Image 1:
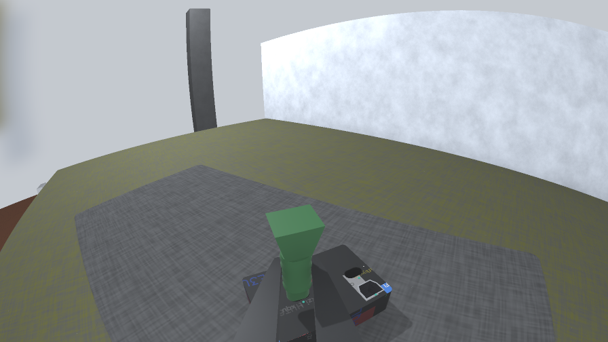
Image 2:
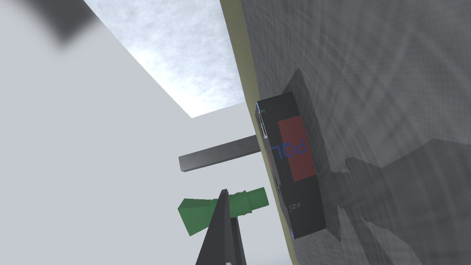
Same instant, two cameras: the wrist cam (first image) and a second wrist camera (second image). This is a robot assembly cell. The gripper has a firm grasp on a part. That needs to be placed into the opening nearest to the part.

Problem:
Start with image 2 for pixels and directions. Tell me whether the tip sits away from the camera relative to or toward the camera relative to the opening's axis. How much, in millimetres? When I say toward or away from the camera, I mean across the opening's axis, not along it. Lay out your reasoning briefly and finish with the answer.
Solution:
Image 2: tip at (266,196), opening at (277,185)
Image 1: tip at (297,294), opening at (299,295)
Let g be the gap along the axis, d the offset away from image 2's camera, and s the offset downward in image 2
s ≈ 6.3 mm
In image 2 it looks 11.1 mm out along the axis: 1.0 g + 0.07 d = 11.1
In image 1 it looks -0.8 mm across the axis (right is positive): -0.62 d - 0.78 s = -0.8
Solving: g = 11.6 mm, d = -6.6 mm
=> toward, 6.6 mm

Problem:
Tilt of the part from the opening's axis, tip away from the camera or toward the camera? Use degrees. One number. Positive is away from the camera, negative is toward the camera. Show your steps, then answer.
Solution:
If it were straight, the part would be seen about 90° from end-on
It's seen about 87° from end-on
Its tail end leans 90 - 87 = 3° toward the camera, so its tip points away from the camera
=> 3

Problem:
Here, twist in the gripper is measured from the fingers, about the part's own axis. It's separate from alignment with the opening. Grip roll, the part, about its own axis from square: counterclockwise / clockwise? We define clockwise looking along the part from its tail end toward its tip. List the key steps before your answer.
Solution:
Across its tip, its midline runs from (264,187) to (268,204)
Square in the fingers, that would run from (264,189) to (268,202)
So it's rolled about 18° counterclockwise
=> counterclockwise

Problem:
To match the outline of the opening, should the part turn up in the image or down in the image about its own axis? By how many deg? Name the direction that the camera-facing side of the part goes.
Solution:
up, 6°

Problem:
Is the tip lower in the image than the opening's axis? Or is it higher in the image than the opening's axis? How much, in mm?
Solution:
lower, 6.3 mm

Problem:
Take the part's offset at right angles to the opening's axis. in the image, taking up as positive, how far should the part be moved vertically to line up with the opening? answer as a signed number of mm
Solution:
+6.3 mm

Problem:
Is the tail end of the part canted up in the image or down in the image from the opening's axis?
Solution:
down

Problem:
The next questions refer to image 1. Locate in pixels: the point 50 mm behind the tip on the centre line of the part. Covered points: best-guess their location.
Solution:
(295,246)

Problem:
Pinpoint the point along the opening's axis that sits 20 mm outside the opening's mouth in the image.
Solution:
(297,278)

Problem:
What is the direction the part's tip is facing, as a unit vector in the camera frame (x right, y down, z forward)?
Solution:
[0.01, 0.90, 0.43]

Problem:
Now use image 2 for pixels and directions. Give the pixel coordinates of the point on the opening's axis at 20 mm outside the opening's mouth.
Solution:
(255,191)

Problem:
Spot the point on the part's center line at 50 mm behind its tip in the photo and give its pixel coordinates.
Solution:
(208,212)

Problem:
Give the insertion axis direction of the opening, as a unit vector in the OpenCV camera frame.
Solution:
[0.96, -0.28, -0.07]

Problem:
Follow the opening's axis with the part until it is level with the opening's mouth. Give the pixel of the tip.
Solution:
(279,192)

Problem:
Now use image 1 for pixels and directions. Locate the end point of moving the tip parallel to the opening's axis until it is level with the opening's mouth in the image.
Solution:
(298,304)
